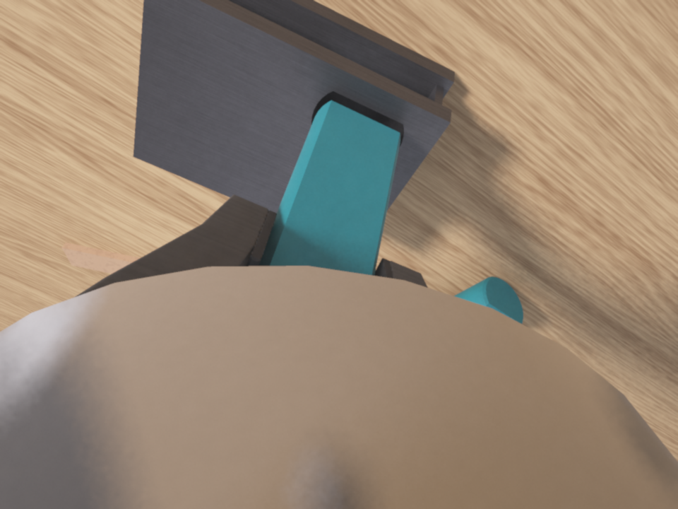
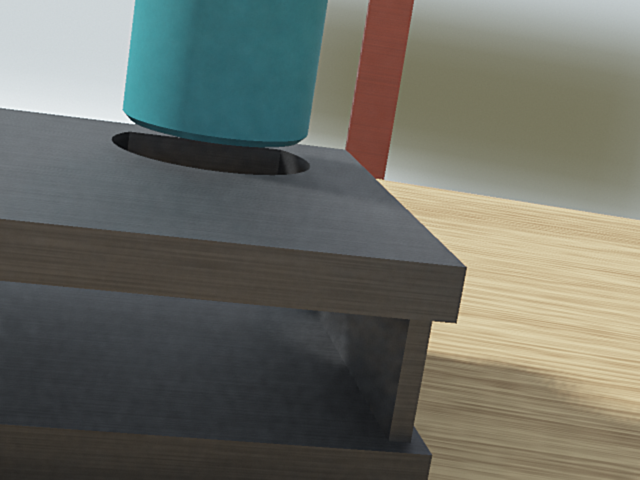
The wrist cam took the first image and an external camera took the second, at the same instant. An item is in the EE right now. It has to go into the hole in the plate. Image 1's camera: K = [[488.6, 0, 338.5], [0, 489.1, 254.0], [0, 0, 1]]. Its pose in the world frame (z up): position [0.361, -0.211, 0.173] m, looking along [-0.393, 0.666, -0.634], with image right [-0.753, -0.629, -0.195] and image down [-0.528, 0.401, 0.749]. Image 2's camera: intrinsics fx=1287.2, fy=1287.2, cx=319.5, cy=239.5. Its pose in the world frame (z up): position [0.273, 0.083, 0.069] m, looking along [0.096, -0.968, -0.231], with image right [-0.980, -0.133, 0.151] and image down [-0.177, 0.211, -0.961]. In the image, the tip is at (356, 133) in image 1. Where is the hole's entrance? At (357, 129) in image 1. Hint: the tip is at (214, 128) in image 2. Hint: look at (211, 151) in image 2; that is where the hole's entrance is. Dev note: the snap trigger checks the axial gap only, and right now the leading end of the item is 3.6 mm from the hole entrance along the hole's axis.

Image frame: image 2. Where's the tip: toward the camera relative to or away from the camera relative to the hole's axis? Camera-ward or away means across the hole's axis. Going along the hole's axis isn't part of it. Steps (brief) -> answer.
Image 2: tip at (214, 128), hole at (211, 151)
Image 1: tip at (356, 133), hole at (357, 129)
Let g be the gap along the axis, d the offset away from image 2's camera, and s the offset to the right in image 2
s ≈ 0.0 mm
In image 2 it looks 3.8 mm out along the axis: 0.98 g + 0.18 d = 3.8
In image 1 it looks 1.4 mm out along the axis: 0.59 g - 0.77 d + 0.23 s = 1.4
Solving: g = 3.7 mm, d = 1.0 mm
Answer: away
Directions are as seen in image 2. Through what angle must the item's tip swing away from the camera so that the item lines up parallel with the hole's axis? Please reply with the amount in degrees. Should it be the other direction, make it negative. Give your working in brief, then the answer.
If it were straight, the item would be seen about 81° from end-on
It's seen about 81° from end-on
Its tail end leans 81 - 81 = 0°
Answer: 0
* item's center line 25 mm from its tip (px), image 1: (342, 182)
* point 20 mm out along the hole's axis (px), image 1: (346, 166)
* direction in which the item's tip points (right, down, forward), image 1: [0.20, -0.75, 0.63]
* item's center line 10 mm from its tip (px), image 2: (222, 67)
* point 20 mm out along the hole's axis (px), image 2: (228, 28)
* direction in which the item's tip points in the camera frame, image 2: [-0.15, 0.96, 0.23]
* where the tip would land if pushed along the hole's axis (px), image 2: (211, 150)
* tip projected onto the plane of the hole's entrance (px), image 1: (358, 127)
